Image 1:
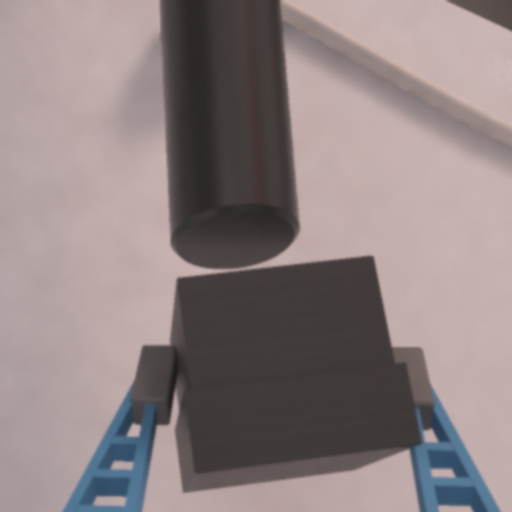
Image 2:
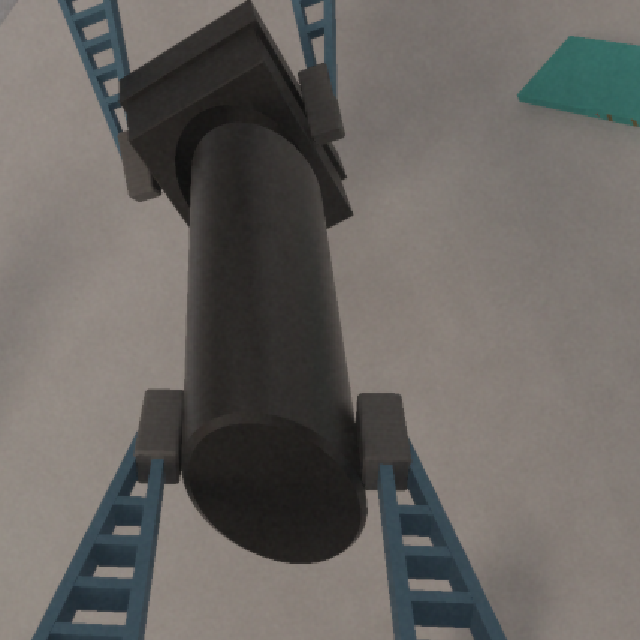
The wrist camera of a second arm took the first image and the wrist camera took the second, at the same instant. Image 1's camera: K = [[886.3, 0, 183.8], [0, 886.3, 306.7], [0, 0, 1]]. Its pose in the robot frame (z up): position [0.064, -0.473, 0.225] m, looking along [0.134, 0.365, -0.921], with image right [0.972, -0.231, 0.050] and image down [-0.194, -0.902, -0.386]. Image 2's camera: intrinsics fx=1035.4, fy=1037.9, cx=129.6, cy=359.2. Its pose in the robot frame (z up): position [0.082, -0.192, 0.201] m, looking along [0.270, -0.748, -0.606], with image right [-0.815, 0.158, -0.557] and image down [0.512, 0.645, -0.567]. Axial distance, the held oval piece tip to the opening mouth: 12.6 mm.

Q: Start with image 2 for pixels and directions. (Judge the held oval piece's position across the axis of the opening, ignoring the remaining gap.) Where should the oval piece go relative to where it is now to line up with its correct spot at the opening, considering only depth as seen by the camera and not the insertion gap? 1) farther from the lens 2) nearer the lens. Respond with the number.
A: 1
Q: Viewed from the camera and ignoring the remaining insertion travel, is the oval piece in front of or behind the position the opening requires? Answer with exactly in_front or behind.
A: in_front
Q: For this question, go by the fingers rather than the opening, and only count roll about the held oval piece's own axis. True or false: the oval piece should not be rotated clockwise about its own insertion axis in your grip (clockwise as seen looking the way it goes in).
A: False
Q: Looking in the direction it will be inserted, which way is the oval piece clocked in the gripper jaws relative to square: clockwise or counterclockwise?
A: Counterclockwise
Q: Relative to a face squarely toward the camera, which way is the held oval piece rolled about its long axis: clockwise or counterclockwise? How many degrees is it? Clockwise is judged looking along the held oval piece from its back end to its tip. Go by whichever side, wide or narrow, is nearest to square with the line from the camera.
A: 27 degrees counterclockwise
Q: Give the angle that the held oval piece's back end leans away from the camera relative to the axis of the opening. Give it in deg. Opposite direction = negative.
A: 1
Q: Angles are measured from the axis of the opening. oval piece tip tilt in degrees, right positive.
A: 5
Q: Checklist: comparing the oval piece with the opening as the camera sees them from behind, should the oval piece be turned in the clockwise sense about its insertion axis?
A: Yes
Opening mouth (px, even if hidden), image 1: (259, 301)
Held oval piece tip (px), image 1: (234, 243)
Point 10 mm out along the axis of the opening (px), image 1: (252, 256)
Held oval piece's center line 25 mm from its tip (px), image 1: (227, 135)
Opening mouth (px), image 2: (243, 179)
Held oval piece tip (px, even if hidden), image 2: (257, 189)
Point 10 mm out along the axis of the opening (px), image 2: (248, 199)
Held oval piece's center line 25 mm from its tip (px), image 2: (261, 249)
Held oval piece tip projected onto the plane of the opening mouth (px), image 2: (251, 164)
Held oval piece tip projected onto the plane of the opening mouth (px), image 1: (243, 300)
